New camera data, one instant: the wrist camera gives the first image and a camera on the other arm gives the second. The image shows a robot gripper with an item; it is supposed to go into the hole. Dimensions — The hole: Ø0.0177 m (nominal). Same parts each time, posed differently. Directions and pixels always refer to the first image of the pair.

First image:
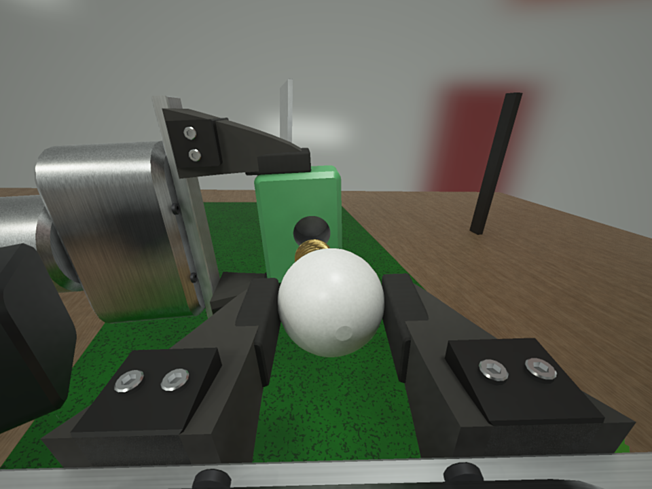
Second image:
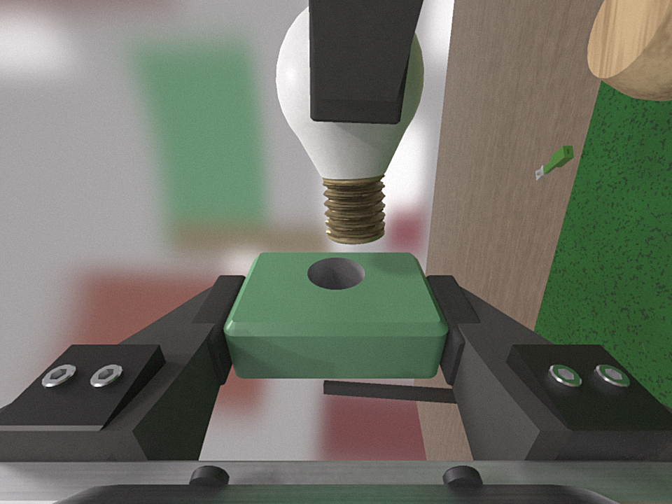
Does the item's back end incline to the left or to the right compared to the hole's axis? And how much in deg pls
Right, 7 degrees

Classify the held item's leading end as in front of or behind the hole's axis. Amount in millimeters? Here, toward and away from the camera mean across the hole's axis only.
Behind, 5.6 mm
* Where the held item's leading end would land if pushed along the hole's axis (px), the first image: (312, 244)
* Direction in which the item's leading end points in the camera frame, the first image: [-0.19, -0.34, 0.92]

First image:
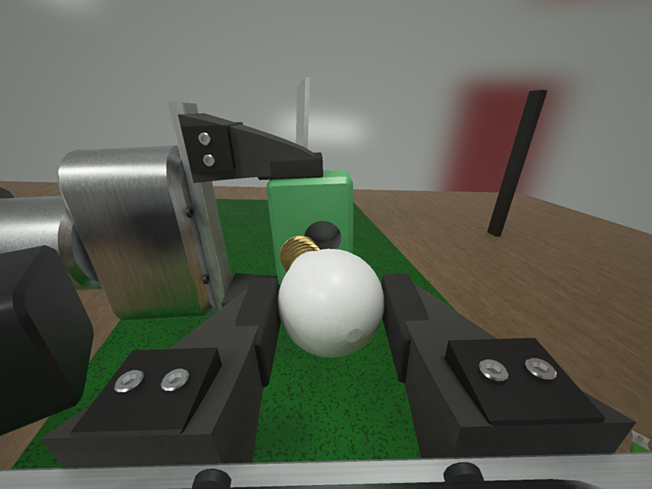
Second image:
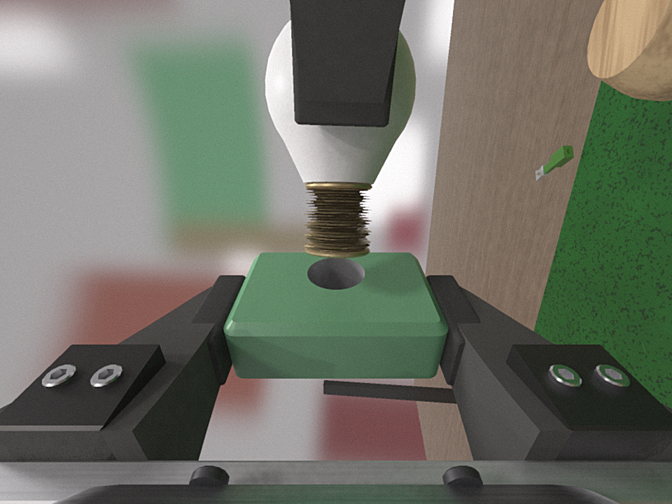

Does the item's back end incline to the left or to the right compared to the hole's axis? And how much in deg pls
Right, 20 degrees

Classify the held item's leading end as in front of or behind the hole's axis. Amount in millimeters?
Behind, 1.6 mm
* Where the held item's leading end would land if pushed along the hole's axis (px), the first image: (299, 239)
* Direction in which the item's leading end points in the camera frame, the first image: [-0.37, -0.40, 0.84]
